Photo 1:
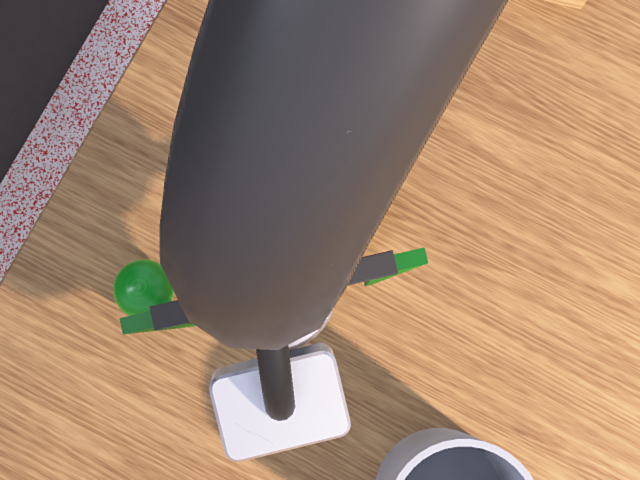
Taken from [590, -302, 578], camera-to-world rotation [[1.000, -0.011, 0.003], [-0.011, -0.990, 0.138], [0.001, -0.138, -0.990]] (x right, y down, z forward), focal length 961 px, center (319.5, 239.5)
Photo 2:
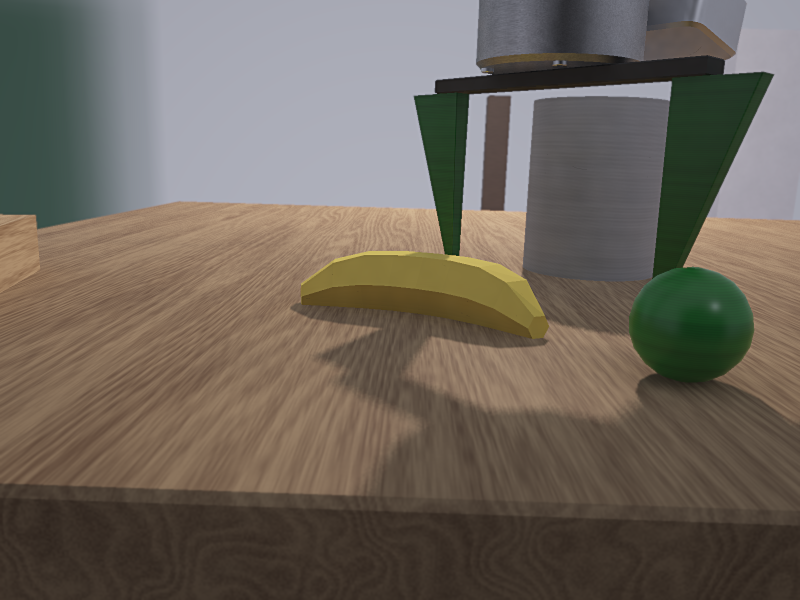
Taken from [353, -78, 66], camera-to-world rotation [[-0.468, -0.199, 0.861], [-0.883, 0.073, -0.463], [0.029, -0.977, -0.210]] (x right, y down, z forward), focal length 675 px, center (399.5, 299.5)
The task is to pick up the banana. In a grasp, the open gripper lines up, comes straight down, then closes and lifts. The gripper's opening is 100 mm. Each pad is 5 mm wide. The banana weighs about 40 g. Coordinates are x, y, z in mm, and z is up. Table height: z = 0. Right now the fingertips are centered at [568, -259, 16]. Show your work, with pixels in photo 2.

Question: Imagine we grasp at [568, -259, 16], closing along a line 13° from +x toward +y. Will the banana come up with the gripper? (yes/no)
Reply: Open fingertips: [455, 264] and [652, 303]
Their height above the table: 16 mm
Way in: clear.
Between the pads: nothing. They close 9 mm to the side of it.
Answer: no
